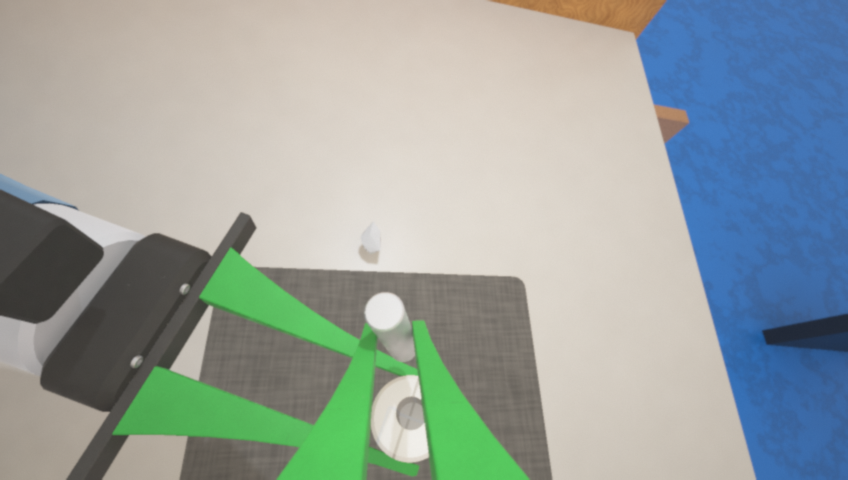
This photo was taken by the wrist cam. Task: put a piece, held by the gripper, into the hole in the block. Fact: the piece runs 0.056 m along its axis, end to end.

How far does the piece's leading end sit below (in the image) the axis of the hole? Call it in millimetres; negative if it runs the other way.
-26.3
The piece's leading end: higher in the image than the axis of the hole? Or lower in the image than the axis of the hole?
Higher
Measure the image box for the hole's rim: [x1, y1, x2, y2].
[395, 396, 426, 430]
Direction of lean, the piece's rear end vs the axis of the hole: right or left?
Left
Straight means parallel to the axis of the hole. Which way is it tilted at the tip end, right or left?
right
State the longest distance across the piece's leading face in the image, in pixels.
26 px
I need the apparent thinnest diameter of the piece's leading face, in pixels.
25 px
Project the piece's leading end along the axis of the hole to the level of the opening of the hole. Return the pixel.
(403,347)
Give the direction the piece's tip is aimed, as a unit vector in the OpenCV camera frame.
[0.07, 0.45, 0.89]
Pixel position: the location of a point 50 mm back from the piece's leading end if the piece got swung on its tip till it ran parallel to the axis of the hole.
(397,313)
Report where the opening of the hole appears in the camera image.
(411,412)
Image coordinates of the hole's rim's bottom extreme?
(411,430)
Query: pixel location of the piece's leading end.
(403,347)
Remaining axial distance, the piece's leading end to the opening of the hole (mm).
Hard to tell when looking along the axis: roughly 0 to 4 mm. A look from the side would settle it.
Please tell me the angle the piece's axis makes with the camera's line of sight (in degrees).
13.0°
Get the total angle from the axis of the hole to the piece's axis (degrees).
3.9°
